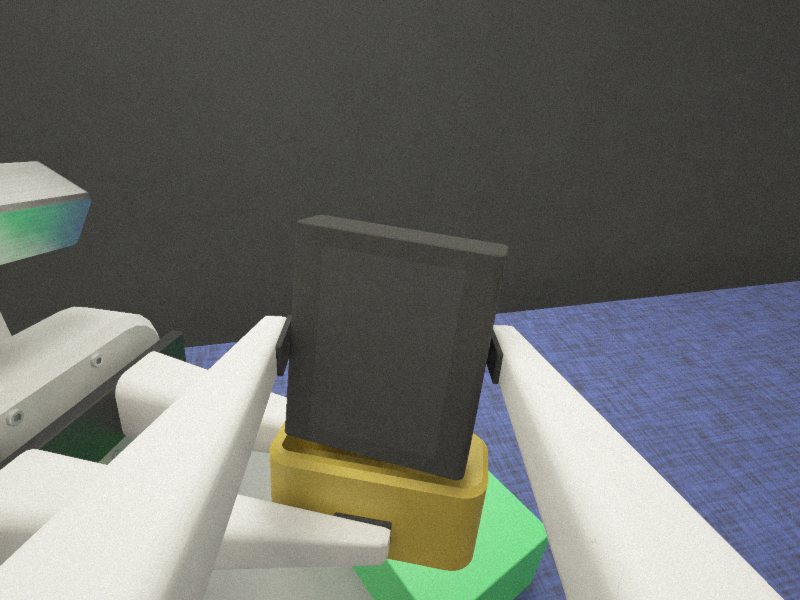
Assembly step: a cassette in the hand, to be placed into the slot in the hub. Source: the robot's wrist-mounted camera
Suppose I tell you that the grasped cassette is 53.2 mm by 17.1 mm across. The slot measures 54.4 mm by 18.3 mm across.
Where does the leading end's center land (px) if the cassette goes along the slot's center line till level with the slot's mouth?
[376, 452]
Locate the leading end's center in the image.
[377, 441]
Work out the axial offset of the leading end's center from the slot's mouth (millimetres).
4.2
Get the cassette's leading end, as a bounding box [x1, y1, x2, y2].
[281, 406, 470, 483]
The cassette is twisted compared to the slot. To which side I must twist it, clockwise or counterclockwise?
Counterclockwise
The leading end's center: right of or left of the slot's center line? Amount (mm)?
0.4 mm right
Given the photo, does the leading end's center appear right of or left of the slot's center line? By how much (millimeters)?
0.4 mm right
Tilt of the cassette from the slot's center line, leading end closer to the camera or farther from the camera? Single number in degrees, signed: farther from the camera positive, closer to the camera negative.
-6.7
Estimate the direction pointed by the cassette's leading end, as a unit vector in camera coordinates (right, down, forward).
[-0.12, 0.95, 0.30]
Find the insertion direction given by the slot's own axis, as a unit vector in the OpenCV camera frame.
[-0.08, 0.91, 0.41]
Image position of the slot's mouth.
[375, 444]
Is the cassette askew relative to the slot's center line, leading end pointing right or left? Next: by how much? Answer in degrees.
2.3° left
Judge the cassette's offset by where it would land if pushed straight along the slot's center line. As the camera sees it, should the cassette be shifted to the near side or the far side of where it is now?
the far side
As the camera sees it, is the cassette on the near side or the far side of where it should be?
the near side
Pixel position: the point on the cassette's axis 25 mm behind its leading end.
[387, 364]
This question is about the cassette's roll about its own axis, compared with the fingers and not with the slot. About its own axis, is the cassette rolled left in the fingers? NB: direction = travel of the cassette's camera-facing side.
Yes
